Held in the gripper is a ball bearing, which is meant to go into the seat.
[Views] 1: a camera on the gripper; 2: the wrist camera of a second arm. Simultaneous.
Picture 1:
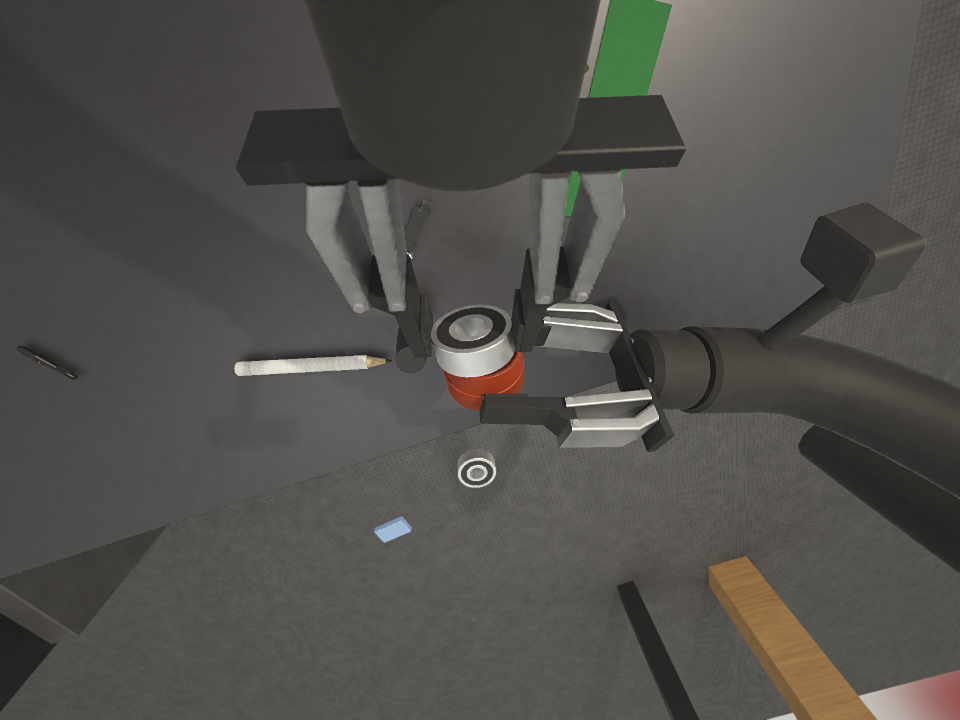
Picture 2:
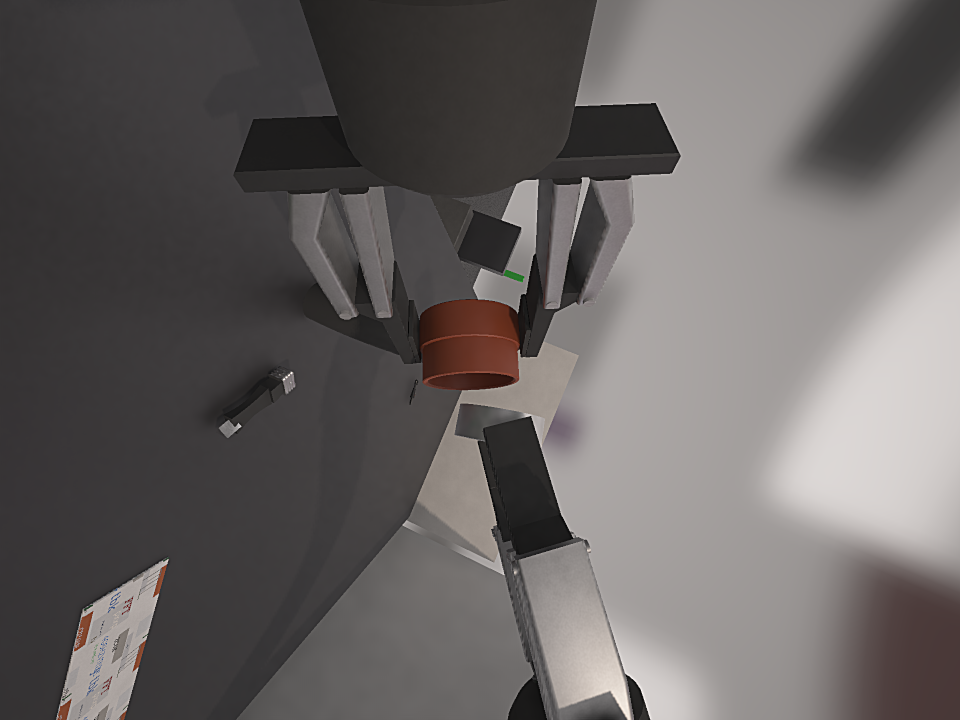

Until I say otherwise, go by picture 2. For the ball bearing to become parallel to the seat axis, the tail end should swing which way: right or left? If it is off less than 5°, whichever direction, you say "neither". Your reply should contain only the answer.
Right
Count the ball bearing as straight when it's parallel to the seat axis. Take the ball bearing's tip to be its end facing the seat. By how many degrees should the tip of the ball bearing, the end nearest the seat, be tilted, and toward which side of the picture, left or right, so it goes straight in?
12° to the left
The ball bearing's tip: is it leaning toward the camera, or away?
toward
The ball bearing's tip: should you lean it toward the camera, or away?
away
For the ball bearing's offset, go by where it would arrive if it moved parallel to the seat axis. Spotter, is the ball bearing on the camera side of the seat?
No
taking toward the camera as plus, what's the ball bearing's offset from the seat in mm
-3.9 mm
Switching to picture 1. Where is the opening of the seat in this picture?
[481, 345]
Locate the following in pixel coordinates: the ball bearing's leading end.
[475, 350]
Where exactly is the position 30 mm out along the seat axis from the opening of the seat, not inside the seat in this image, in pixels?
[476, 311]
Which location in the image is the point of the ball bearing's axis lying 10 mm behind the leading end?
[472, 335]
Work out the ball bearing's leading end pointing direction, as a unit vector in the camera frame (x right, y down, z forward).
[0.15, 0.76, 0.64]
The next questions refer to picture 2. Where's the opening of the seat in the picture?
[471, 382]
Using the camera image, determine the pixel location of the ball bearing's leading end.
[502, 411]
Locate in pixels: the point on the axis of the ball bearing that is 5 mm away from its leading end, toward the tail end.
[500, 421]
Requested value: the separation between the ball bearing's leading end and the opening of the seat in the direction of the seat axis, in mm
15.3
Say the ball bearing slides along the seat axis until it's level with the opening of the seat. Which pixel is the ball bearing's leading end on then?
[500, 382]
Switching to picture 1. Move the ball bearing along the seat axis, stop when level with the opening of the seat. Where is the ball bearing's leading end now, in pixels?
[477, 366]
